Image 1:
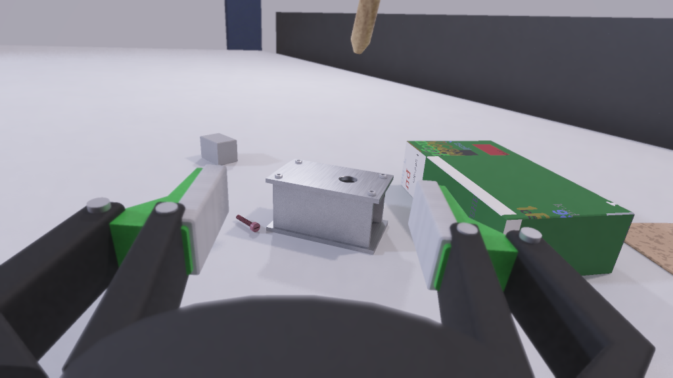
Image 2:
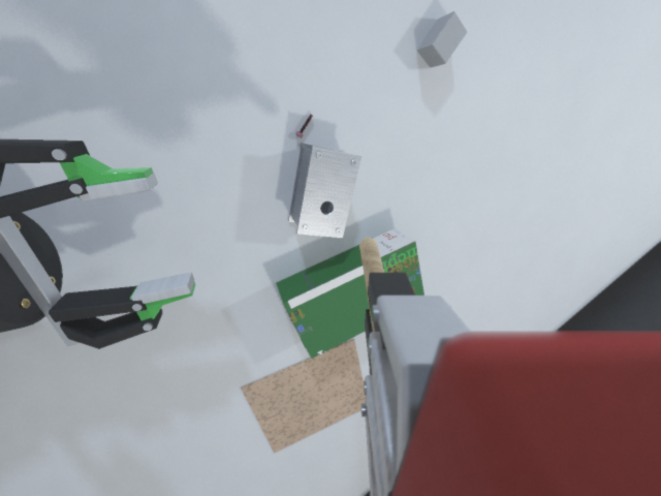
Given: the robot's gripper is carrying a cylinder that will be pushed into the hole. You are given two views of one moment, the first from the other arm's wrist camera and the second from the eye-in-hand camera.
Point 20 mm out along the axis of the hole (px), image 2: [336, 215]
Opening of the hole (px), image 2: [327, 208]
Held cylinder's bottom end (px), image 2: [367, 240]
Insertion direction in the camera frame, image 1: [-0.06, 0.92, 0.39]
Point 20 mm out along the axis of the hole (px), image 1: [350, 145]
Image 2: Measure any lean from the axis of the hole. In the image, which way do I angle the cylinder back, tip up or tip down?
Tip down
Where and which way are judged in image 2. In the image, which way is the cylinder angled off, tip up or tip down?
Tip up
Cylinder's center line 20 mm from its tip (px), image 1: [367, 11]
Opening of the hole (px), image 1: [348, 179]
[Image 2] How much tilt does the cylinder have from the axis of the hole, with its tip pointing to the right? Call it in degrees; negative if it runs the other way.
19
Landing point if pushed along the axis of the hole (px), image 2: [327, 208]
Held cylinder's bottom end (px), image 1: [357, 52]
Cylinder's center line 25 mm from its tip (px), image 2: [372, 266]
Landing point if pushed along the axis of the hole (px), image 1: [348, 179]
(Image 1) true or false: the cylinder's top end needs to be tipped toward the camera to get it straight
false
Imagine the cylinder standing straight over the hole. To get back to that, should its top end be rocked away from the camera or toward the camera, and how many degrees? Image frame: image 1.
Away from the camera, 20 degrees.
